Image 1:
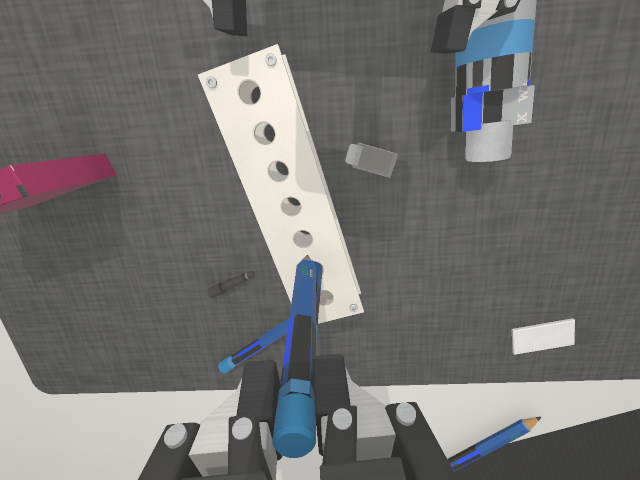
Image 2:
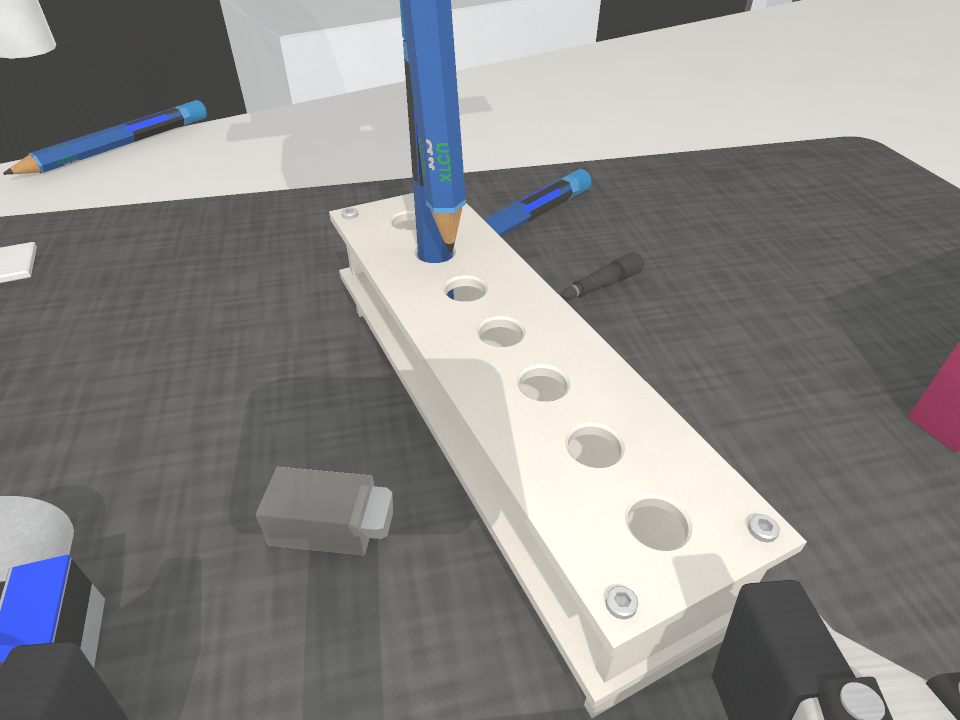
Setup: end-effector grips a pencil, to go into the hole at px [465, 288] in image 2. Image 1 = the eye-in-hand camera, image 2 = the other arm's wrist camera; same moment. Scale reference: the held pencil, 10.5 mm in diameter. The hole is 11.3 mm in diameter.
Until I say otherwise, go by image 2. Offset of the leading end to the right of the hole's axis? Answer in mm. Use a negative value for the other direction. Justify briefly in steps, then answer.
Leading end at (450, 252), hole at (465, 288)
Gap along the axis ≈ 7.8 mm
Pushed straight in, it lands at (451, 275)
Its miss has a component of 13.7 px to the left
Scale that way ≈ 3.53 px/mm
Offset = 13.7 / 3.53 = 3.9 mm
=> -3.9
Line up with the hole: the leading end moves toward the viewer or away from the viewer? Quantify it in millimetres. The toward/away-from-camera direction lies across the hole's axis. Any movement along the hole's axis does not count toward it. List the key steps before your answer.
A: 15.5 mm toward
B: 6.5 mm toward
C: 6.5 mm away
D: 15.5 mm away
Image 2: leading end at (450, 252), hole at (465, 288)
Image 1: leading end at (307, 255), hole at (302, 239)
Let g be the gap along the axis, d the offset away from image 2's camera, and s the offset to the right in image 2
s ≈ -3.9 mm
In image 2 it looks 10.0 mm out along the axis: 0.82 g + 0.58 d + 0.01 s = 10.0
In image 1 it looks 8.2 mm out along the axis: 0.37 g + 0.92 d + 0.15 s = 8.2
Solving: g = 7.7 mm, d = 6.5 mm
=> B
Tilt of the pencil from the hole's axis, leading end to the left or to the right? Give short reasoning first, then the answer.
Leading end at (450, 252)
50 mm back along its center line: (432, 61)
If it were straight, that would be at (444, 60)
The difference has a component of 12.9 px to the left
At about 4.46 px/mm, that's 12.9 / 4.46 = 2.9 mm
Its tail end leans asin(2.9 / 50) = 3° that way, so its leading end points to the right
=> Right
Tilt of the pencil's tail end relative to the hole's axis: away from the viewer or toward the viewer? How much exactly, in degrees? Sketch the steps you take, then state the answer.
Leading end at (450, 252)
50 mm back along its center line: (432, 61)
If it were straight, that would be at (444, 60)
The difference has a component of 0.5 px toward the viewer
At about 1.39 px/mm, that's 0.5 / 1.39 = 0.4 mm
Its tail end leans asin(0.4 / 50) = 0° that way
=> 0 degrees
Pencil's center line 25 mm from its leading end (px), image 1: (305, 275)
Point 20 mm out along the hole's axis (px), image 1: (299, 253)
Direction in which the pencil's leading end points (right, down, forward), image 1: [-0.03, -0.34, 0.94]
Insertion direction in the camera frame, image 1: [0.03, -0.34, 0.94]
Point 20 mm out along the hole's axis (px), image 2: (464, 224)
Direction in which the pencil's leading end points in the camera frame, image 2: [0.05, 0.74, 0.67]
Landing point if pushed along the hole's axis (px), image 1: (308, 250)
